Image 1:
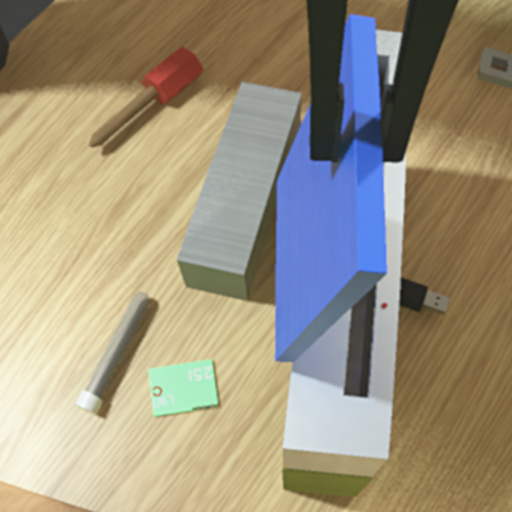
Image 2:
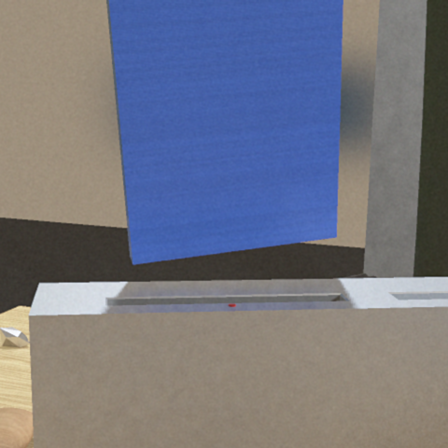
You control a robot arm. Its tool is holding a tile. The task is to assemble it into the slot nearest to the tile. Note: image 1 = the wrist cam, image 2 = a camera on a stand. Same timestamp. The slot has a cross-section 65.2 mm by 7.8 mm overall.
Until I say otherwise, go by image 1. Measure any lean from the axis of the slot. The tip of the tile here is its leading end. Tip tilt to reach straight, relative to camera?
4.4° toward the camera.
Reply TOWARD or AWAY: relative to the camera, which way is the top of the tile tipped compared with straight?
TOWARD
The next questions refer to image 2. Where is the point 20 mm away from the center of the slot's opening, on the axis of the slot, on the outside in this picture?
[229, 226]
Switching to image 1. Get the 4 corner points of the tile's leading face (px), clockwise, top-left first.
[277, 180], [294, 182], [293, 362], [274, 361]
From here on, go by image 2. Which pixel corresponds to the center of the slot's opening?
[228, 299]
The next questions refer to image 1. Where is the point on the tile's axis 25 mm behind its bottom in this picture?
[301, 241]
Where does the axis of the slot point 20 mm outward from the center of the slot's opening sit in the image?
[370, 279]
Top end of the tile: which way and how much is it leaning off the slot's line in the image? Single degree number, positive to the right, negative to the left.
11.7°
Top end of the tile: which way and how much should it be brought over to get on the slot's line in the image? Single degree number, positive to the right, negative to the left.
-11.7°
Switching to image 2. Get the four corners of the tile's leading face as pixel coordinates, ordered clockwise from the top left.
[130, 257], [329, 230], [336, 237], [133, 265]
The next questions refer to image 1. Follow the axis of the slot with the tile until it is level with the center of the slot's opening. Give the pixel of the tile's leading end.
[285, 278]
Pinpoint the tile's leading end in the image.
[285, 267]
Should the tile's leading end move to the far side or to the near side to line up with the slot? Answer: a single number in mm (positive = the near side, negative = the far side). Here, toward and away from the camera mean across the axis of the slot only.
5
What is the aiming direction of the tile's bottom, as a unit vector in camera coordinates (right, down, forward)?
[-0.19, 0.14, 0.97]
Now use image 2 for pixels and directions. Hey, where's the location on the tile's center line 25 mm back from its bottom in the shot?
[232, 168]
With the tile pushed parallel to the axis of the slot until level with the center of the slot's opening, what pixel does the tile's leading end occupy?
[234, 276]
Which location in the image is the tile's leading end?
[235, 247]
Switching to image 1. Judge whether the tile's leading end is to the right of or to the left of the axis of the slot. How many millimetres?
27 mm left
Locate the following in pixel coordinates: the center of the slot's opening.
[363, 303]
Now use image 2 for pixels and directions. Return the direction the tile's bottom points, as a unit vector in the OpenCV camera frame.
[0.03, 0.90, 0.43]
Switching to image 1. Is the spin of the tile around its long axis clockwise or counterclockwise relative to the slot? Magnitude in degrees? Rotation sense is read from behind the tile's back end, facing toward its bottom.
6.2° counterclockwise
